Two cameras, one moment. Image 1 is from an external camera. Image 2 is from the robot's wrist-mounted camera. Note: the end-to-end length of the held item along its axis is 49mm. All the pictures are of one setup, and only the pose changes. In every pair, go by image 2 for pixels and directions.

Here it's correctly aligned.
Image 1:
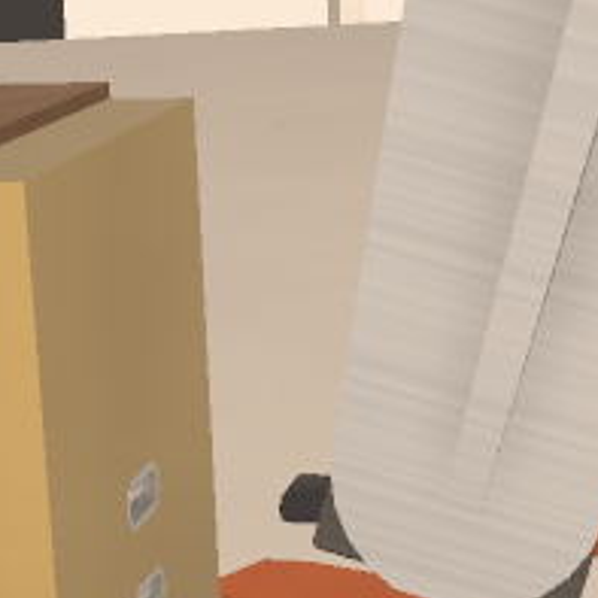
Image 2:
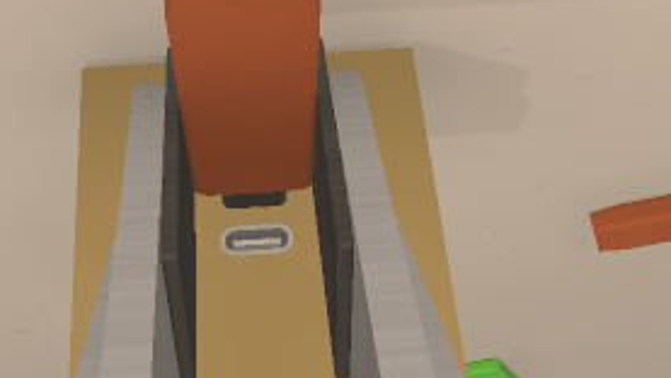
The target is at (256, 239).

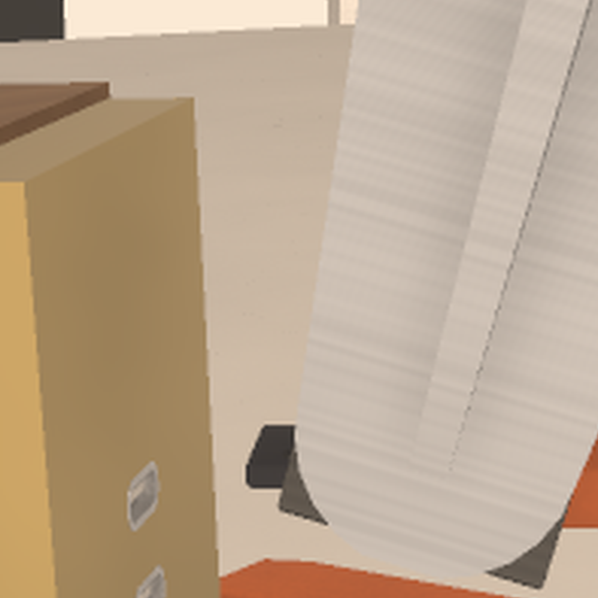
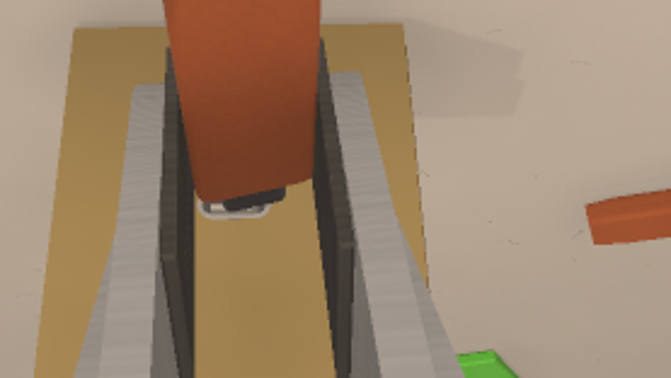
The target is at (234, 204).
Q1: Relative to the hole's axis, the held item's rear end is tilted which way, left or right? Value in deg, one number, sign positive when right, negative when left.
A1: 0
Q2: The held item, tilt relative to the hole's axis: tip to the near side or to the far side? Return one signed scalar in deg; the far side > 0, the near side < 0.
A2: 0
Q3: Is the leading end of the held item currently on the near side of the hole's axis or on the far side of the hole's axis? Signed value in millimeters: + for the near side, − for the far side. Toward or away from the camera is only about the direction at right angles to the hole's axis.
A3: 5
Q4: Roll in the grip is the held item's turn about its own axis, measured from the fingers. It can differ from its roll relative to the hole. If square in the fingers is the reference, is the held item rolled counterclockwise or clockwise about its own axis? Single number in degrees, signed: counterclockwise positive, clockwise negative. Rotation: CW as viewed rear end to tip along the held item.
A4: 10
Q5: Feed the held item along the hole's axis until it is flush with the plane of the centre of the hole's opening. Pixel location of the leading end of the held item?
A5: (256, 232)

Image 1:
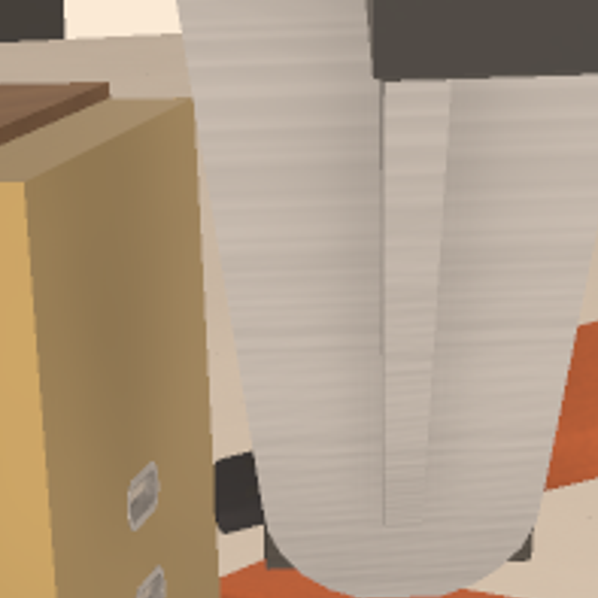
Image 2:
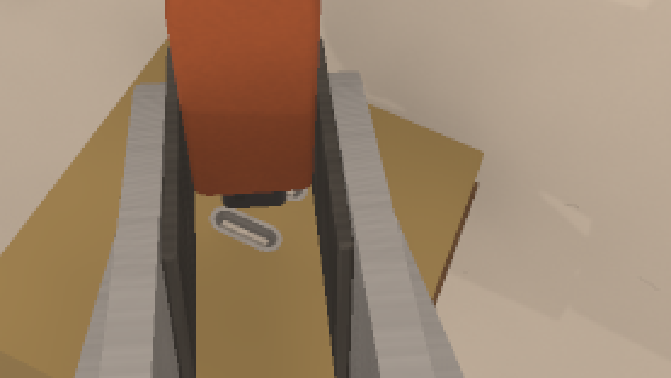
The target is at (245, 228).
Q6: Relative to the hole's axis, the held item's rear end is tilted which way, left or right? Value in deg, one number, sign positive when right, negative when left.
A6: -8
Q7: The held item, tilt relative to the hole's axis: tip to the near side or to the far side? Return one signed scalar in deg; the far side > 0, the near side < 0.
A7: 13
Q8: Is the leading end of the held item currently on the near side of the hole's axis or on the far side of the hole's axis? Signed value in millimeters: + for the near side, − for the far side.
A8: 0
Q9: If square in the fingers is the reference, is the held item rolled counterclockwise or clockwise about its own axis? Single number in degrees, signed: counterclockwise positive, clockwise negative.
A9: 0
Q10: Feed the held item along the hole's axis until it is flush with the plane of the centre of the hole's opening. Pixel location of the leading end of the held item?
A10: (246, 229)
